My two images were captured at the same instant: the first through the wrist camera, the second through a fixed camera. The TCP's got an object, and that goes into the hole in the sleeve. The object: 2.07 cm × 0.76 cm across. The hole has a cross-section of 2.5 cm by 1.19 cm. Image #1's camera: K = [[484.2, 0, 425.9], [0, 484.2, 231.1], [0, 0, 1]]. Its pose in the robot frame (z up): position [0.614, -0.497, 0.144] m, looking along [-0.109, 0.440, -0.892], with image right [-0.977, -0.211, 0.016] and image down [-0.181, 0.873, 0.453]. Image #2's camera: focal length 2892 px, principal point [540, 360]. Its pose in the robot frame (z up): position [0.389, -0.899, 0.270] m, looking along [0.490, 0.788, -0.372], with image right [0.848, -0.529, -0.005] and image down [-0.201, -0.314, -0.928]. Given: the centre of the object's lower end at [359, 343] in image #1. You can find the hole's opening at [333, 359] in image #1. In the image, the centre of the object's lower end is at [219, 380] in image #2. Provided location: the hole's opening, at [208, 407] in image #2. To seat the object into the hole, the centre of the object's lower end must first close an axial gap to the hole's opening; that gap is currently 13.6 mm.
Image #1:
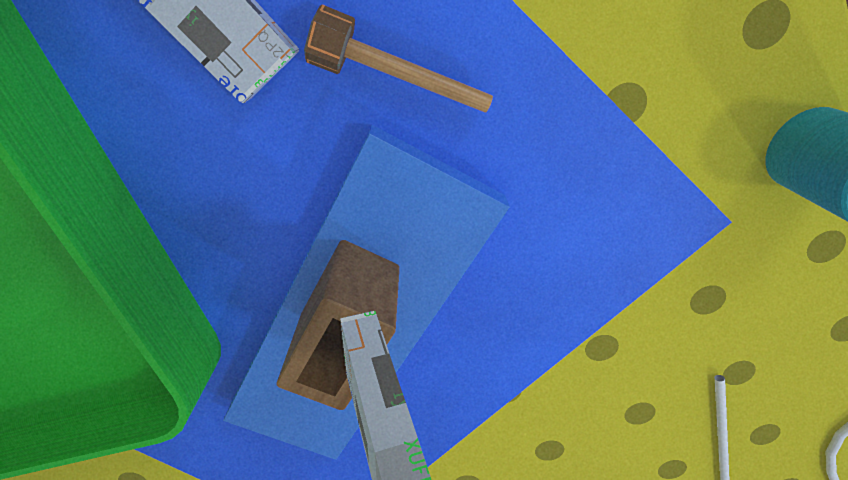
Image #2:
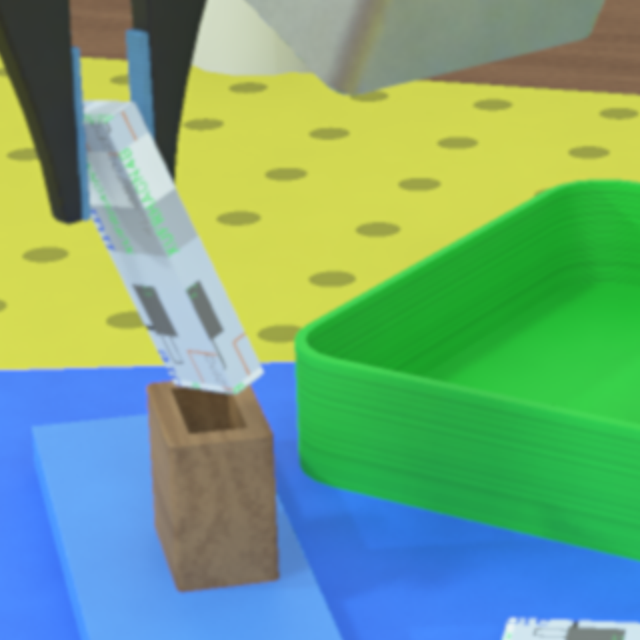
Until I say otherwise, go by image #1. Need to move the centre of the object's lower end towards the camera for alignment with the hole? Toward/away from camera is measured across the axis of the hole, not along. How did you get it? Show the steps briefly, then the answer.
Image #1: tip at [359, 343], hole at [333, 359]
Image #2: tip at [219, 380], hole at [208, 407]
Let g be the gap along the axis, d the offset away from image #1's camera, and s the offset to the right in image #1
s ≈ 5.6 mm
In image #1 it looks -4.4 mm out along the axis: 0.68 g + 0.74 d - 0.02 s = -4.4
In image #2 it looks 5.3 mm out along the axis: 0.92 g + 0.35 d - 0.16 s = 5.3
Solving: g = 13.7 mm, d = -18.4 mm
Final answer: no

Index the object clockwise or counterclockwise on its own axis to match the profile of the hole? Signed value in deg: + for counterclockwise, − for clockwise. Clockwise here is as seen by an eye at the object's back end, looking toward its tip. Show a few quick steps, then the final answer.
Across its tip, its midline runs from [345, 346] to [374, 340]
Matched to the hole, that would run from [346, 341] to [372, 345]
So it's rolled about 29° counterclockwise
Final answer: -29

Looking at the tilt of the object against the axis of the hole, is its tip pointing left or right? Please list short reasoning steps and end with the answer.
Tip at [359, 343]
30 mm back along its center line: [395, 467]
If it were straight, that would be at [341, 456]
The difference has a component of 56.5 px right
At about 5.53 px/mm, that's 56.5 / 5.53 = 10.2 mm
Its back end leans asin(10.2 / 30) = 20° that way, so its tip points left
Final answer: left

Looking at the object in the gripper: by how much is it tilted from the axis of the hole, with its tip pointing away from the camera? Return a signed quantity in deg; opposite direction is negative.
-8

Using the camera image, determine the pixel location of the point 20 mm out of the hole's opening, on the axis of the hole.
[320, 417]

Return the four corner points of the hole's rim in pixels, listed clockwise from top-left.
[332, 317], [374, 335], [335, 396], [295, 381]

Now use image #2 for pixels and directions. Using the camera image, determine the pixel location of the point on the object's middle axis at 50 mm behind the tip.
[111, 158]

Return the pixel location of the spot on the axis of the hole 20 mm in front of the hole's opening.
[203, 315]

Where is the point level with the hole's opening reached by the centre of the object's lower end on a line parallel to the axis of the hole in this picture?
[222, 444]

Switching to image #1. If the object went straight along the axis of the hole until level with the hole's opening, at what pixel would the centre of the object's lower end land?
[365, 308]
